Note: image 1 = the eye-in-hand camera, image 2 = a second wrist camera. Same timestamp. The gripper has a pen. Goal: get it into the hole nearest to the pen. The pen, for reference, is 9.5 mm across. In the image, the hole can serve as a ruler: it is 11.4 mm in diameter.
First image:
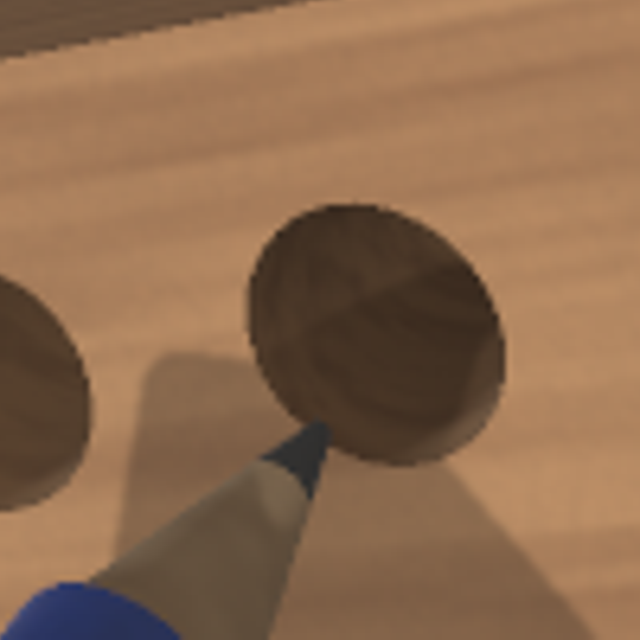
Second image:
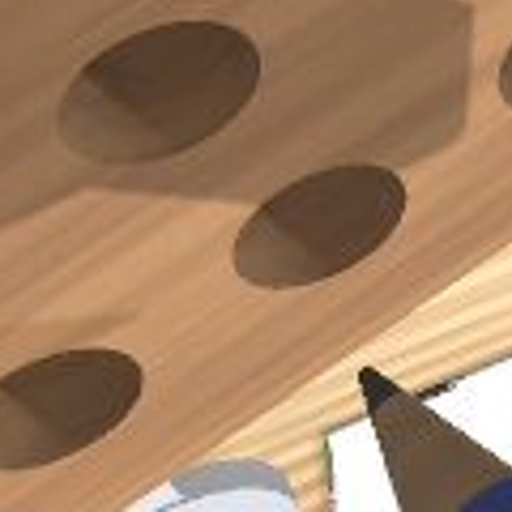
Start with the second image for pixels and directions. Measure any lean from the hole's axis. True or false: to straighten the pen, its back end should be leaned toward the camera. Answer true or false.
false
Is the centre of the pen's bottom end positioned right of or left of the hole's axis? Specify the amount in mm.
Left, 1 mm
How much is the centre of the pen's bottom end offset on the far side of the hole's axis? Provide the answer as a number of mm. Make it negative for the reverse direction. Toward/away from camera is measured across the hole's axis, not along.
0
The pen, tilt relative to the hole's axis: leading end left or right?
Left
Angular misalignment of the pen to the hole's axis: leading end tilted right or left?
Left
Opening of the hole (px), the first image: [373, 334]
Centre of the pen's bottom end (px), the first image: [320, 431]
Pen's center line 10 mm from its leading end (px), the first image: [207, 588]
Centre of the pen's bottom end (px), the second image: [364, 372]
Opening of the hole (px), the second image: [321, 227]
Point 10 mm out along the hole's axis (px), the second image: [370, 357]
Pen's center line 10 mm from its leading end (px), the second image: [440, 477]
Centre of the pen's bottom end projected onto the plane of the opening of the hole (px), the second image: [312, 233]
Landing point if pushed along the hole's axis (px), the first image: [386, 332]
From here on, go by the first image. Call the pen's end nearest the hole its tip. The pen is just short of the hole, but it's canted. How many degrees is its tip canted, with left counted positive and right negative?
-10°
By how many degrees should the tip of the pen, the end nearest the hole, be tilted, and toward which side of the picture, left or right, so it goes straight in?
10° to the left
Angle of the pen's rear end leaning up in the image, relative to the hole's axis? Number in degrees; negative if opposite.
-15
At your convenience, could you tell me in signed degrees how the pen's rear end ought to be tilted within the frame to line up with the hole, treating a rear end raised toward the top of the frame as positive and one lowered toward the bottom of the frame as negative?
+15°
